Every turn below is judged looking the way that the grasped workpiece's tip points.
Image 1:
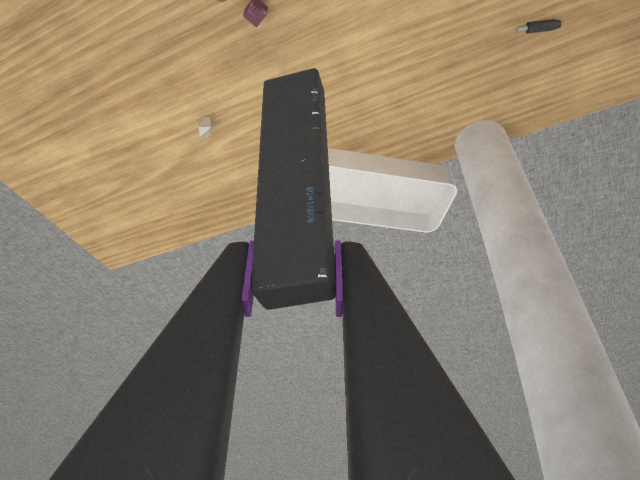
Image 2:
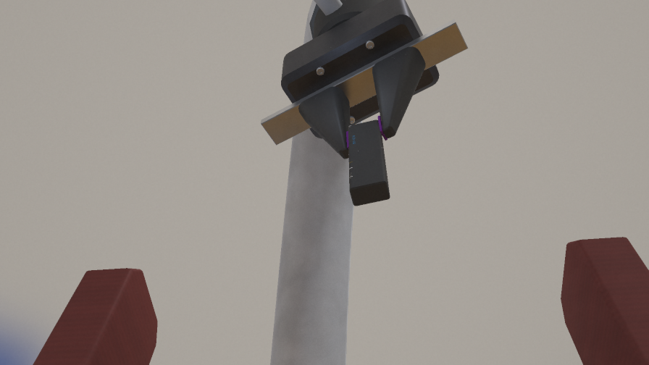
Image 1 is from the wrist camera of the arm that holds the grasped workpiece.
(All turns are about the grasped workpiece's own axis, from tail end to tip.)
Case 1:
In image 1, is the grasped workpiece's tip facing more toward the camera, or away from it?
away

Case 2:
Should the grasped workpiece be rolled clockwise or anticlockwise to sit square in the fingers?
clockwise

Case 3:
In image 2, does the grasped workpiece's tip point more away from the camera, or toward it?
toward
